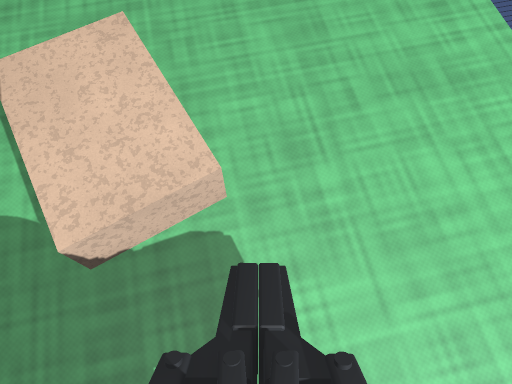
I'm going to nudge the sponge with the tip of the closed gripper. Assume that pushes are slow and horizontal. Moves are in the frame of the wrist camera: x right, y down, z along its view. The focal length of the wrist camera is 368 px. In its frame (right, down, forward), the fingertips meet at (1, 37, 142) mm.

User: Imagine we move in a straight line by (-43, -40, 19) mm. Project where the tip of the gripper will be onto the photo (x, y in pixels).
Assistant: (159, 185)

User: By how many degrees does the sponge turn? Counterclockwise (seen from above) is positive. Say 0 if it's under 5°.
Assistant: 0

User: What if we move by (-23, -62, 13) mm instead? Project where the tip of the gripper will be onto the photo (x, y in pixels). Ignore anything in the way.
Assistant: (204, 133)

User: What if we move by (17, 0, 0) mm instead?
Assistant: (303, 289)
